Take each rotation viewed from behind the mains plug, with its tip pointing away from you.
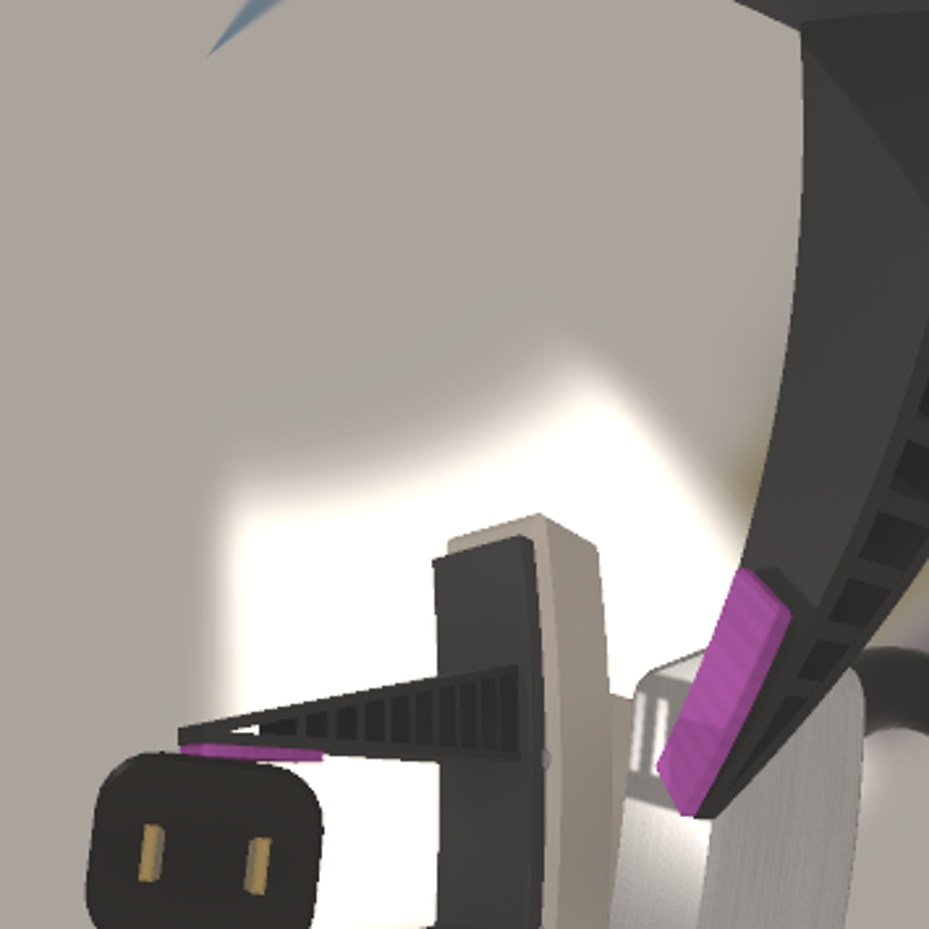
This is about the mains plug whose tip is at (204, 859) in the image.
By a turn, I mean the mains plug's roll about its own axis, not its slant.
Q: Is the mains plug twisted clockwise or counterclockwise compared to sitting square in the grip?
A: counterclockwise

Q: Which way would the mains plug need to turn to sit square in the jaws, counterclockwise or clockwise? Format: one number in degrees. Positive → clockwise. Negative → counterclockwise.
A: 6

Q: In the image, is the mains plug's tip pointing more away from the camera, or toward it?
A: toward
